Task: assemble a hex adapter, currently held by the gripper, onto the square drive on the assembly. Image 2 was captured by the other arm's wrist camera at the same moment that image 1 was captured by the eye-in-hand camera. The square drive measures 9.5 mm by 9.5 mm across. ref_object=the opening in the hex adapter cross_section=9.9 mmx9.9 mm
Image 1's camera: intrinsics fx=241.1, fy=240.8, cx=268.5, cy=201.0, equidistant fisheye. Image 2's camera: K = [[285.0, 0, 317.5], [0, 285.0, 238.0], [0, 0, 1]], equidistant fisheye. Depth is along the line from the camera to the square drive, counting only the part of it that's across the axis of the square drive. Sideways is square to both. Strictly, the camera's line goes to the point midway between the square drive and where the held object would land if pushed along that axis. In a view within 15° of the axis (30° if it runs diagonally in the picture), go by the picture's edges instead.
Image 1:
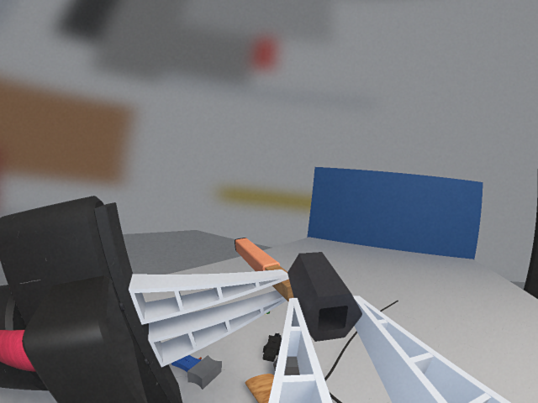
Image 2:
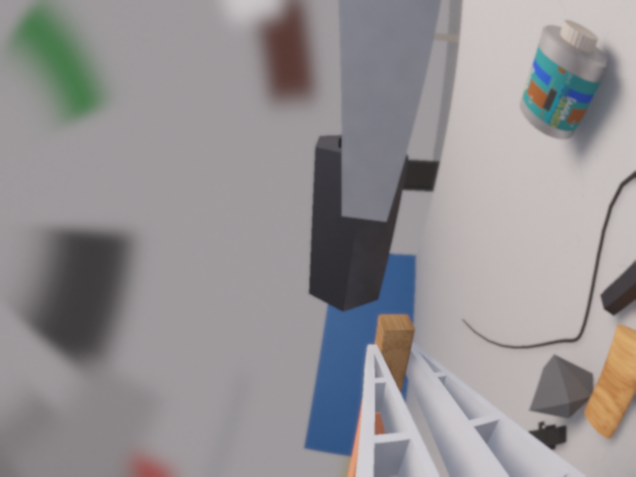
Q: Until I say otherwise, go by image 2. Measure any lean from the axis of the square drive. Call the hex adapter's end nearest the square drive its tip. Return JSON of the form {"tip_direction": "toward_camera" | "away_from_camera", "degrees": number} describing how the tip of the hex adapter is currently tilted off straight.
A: {"tip_direction": "away_from_camera", "degrees": 19.2}
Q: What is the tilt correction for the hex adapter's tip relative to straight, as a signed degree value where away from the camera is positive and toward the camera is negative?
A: -19.2°
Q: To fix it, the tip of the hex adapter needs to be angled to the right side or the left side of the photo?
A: It needs to be angled to the right side.
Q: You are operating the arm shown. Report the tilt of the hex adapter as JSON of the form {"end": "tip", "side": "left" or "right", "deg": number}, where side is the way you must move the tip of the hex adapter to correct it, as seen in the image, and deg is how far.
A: {"end": "tip", "side": "right", "deg": 5.4}
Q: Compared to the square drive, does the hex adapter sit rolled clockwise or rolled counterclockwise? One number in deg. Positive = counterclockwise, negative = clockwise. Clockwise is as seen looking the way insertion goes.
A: -2.7
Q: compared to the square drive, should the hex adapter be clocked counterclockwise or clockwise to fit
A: counterclockwise
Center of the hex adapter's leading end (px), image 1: (309, 270)
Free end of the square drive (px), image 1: (295, 292)
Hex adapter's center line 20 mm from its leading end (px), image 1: (319, 290)
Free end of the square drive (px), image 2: (396, 322)
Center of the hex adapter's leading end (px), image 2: (343, 284)
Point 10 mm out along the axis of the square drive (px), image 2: (400, 291)
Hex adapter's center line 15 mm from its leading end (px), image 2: (349, 240)
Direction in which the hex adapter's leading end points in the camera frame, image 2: [-0.05, 0.84, 0.54]
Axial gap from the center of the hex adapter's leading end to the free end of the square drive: 11 mm
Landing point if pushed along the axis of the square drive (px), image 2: (341, 317)
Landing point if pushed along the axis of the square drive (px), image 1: (299, 264)
